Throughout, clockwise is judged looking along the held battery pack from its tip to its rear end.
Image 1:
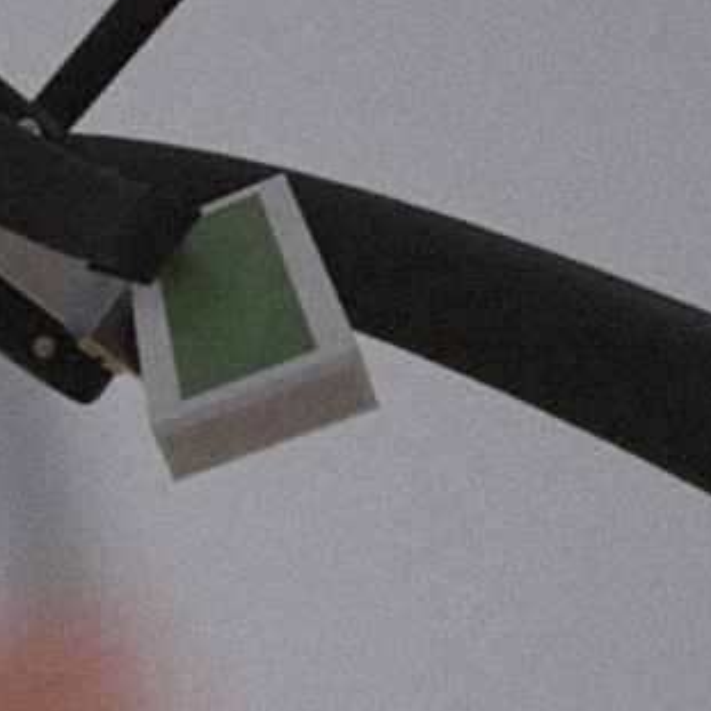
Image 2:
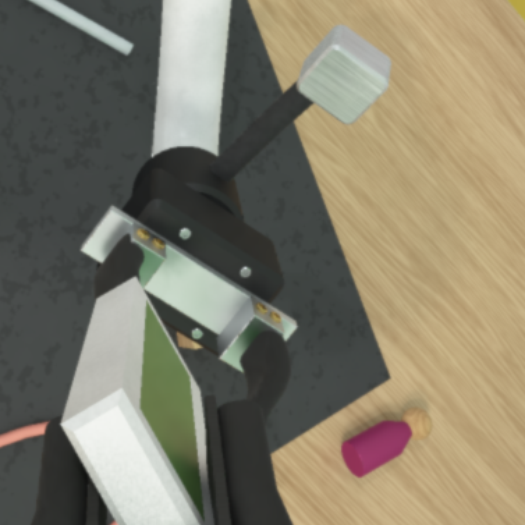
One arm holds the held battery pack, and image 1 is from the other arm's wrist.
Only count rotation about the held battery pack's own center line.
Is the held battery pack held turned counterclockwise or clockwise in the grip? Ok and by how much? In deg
27° clockwise
